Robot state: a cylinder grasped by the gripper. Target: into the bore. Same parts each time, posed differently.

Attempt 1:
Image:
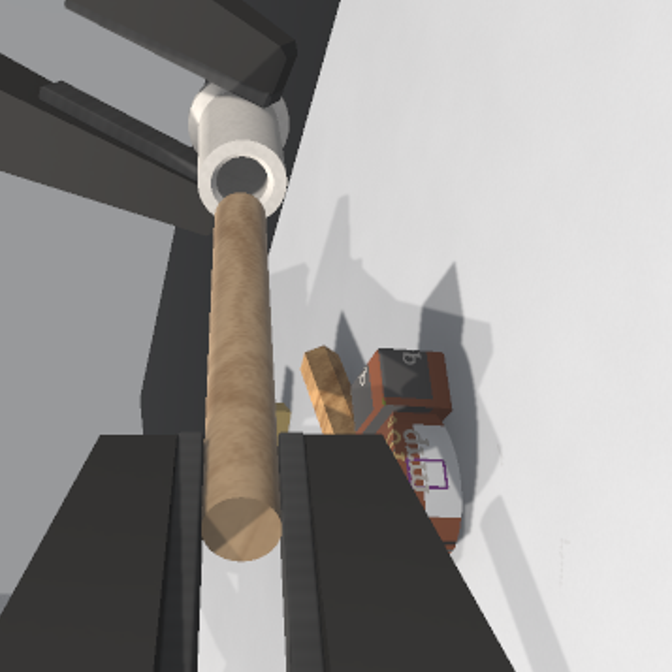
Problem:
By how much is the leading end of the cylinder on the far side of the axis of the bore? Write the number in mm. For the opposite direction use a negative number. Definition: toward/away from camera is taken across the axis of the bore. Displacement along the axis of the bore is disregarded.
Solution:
1.3
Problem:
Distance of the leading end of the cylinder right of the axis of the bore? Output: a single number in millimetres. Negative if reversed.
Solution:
-0.5
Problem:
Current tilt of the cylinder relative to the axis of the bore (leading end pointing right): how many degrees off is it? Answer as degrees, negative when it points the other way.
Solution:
1.1
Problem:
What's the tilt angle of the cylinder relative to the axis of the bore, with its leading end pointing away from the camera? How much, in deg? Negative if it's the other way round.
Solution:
1.2
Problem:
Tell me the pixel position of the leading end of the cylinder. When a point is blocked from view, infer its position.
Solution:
(240, 217)
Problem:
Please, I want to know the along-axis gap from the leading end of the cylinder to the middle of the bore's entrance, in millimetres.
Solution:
7.3 mm

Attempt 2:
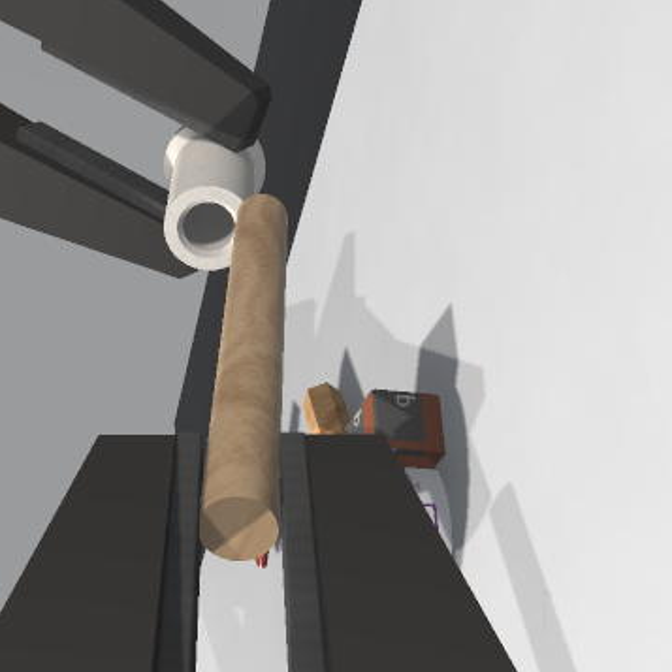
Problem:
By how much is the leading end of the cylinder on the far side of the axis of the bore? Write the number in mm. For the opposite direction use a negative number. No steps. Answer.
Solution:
-2.9
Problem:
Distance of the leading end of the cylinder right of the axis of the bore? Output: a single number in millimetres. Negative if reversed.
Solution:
6.5
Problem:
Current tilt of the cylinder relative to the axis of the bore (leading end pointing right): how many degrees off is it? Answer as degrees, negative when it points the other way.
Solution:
1.8
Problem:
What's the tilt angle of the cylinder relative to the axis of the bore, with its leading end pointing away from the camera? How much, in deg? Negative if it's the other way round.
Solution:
0.0
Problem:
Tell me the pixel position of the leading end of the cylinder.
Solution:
(262, 218)
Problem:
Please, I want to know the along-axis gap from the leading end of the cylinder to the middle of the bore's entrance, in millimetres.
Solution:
2.8 mm
